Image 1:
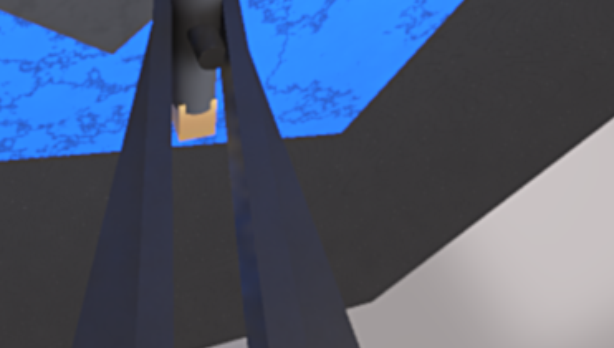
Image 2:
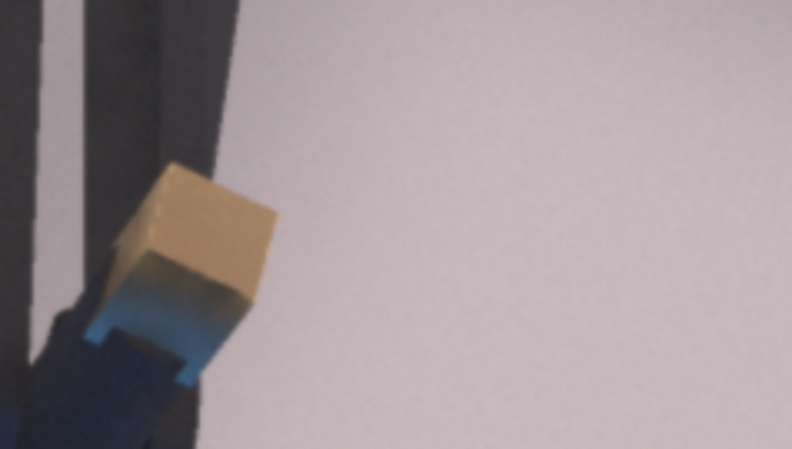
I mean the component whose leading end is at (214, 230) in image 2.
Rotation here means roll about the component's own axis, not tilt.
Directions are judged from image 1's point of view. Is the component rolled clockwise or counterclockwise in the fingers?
counterclockwise

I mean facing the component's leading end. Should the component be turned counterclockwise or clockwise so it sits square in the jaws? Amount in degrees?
counterclockwise, 14°
